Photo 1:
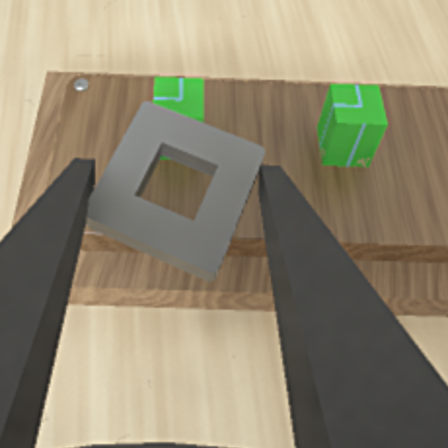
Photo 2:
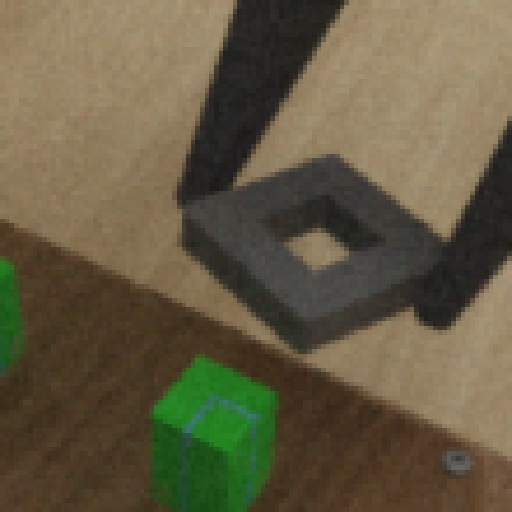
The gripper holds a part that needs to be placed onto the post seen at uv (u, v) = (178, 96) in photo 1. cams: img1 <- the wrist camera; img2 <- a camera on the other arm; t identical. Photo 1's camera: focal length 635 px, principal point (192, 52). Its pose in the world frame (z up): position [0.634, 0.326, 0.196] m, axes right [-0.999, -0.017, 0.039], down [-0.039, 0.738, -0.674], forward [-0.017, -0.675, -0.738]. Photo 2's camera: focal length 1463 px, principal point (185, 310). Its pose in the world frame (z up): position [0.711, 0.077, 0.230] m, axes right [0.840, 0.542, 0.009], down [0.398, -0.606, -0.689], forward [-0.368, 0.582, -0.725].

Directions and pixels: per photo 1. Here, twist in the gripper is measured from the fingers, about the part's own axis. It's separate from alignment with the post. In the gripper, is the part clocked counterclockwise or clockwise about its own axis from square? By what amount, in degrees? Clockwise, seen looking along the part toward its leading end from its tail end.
clockwise, 22 deg
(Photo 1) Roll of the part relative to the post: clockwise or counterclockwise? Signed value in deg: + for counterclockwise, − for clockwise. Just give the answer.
-22
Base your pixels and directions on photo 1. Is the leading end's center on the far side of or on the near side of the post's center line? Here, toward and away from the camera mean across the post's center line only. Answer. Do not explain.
near side
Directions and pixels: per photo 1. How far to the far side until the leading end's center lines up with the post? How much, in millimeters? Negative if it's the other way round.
33.7
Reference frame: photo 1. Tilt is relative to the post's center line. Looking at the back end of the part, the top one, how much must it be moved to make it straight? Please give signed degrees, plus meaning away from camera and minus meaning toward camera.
+7°
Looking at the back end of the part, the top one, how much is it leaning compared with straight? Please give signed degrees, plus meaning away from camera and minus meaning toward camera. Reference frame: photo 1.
-7°
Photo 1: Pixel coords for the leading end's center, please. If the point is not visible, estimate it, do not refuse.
(176, 192)
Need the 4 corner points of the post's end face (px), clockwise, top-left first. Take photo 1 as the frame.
(155, 76), (203, 78), (203, 117), (152, 115)
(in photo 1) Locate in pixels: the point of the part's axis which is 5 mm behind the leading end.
(177, 184)
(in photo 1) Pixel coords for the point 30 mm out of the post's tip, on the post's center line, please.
(181, 25)
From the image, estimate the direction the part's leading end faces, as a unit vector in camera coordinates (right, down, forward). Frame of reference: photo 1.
[-0.04, 0.57, 0.82]
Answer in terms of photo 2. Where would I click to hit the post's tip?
(214, 403)
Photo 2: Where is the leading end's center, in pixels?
(314, 266)
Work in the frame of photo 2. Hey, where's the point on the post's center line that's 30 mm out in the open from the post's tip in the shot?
(218, 271)
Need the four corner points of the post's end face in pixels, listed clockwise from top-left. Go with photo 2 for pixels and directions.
(199, 355), (276, 393), (229, 453), (150, 413)
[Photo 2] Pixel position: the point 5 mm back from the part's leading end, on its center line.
(318, 243)
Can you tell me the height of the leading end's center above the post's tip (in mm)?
2.9 mm
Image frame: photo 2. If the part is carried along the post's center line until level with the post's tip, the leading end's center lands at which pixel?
(313, 278)
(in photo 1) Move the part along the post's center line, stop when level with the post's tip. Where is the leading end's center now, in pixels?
(176, 198)
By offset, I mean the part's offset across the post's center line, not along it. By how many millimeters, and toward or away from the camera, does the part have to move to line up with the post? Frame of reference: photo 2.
30.1 mm toward the camera.
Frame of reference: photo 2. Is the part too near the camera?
No
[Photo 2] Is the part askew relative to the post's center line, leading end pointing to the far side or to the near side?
near side
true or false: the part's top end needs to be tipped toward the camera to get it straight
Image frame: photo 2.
true
